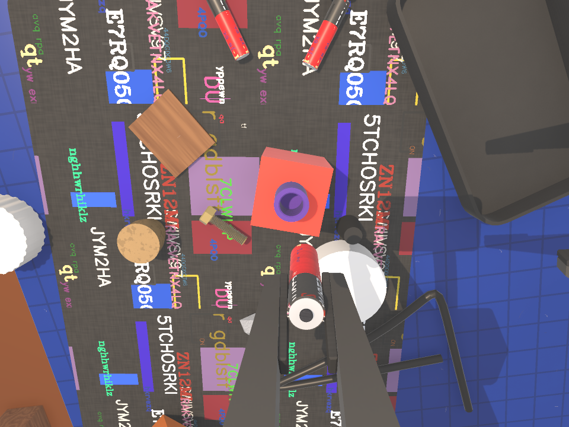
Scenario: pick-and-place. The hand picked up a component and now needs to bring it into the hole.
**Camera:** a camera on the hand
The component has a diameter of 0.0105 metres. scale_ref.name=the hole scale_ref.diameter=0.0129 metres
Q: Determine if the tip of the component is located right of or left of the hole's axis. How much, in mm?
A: Right, 3.5 mm
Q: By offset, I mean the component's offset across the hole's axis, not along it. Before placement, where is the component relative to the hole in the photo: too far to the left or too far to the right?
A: It's too far to the right.
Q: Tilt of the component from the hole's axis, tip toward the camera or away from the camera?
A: Away
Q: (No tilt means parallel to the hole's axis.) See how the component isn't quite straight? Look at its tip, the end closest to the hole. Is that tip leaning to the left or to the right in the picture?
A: Right
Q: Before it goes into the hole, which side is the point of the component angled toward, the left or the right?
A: It's angled toward the right.
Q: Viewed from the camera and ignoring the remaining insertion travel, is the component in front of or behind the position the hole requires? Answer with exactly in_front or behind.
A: behind
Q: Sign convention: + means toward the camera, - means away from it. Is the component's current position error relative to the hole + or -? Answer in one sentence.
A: The error is -.
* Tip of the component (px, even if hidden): x=304, y=256
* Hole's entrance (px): x=291, y=205
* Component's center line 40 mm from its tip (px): x=305, y=306
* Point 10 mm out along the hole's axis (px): x=291, y=209
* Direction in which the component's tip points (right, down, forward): [0.04, -0.25, 0.97]
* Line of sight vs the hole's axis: 15°
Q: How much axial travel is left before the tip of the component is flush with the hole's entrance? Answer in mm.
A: Unclear when looking along the axis: about 53 to 74 mm. A side view would settle it.
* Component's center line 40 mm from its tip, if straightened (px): x=311, y=310
